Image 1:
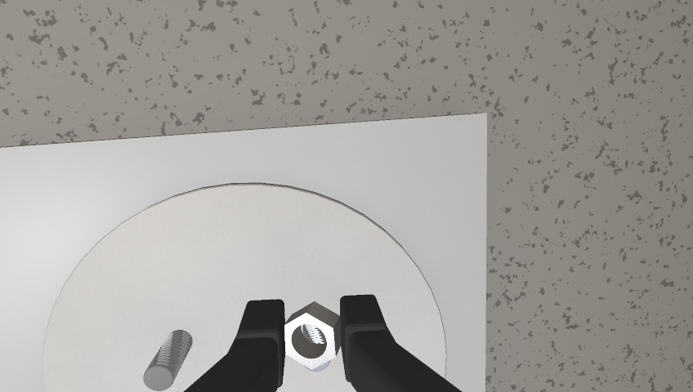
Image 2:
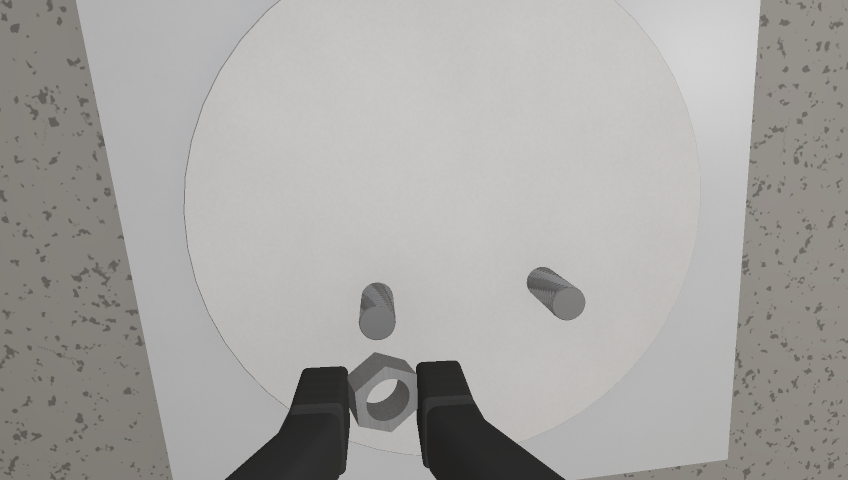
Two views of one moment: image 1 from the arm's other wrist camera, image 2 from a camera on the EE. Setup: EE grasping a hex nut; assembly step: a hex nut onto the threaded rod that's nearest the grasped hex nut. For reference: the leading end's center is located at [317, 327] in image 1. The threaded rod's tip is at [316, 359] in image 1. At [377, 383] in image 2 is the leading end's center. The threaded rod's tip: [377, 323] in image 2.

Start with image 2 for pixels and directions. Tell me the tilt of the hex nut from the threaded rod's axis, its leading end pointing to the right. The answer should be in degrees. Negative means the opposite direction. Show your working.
Leading end at [377, 383]
10 mm back along its center line: [394, 408]
If it were straight, that would be at [377, 409]
The difference has a component of 16.7 px to the right
At about 5.31 px/mm, that's 16.7 / 5.31 = 3.1 mm
Its back end leans asin(3.1 / 10) = 18° that way, so its leading end points to the left
Answer: -18
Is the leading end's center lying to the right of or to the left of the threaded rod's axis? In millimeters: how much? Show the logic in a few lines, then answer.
Leading end at [377, 383], threaded rod at [377, 323]
Gap along the axis ≈ 3.8 mm
Pushed straight on, it lands at [377, 374]
Its miss has a component of 0.4 px to the left
Scale that way ≈ 4.69 px/mm
Offset = 0.4 / 4.69 = 0.1 mm
Answer: 0.1 mm left
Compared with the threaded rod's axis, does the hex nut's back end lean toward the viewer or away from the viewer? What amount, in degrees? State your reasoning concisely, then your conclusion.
Leading end at [377, 383]
10 mm back along its center line: [394, 408]
If it were straight, that would be at [377, 409]
The difference has a component of 1.5 px away from the viewer
At about 4.81 px/mm, that's 1.5 / 4.81 = 0.3 mm
Its back end leans asin(0.3 / 10) = 2° that way, so its leading end points toward the viewer
Answer: 2° away
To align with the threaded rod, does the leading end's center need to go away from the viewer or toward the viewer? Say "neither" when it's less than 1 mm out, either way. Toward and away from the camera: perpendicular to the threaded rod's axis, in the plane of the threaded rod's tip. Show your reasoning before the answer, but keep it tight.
Image 2: leading end at [377, 383], threaded rod at [377, 323]
Image 1: leading end at [317, 327], threaded rod at [316, 359]
Let g be the gap along the axis, d the offset away from image 2's camera, and s the offset to the right in image 2
s ≈ -0.1 mm
In image 2 it looks 12.2 mm out along the axis: 0.36 g + 0.93 d = 12.2
In image 1 it looks -7.5 mm out along the axis: 0.56 g - 0.83 d - 0.03 s = -7.5
Solving: g = 3.8 mm, d = 11.6 mm
Answer: Toward
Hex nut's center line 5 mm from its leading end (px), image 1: [311, 337]
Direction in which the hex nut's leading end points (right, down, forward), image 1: [0.22, -0.16, 0.96]
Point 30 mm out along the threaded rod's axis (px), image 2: [377, 397]
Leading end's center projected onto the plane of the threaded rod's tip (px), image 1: [316, 320]
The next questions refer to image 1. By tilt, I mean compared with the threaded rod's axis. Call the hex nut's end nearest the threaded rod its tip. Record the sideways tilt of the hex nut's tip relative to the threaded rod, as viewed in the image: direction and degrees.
Right, 18°
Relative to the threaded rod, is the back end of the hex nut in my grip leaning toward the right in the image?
No
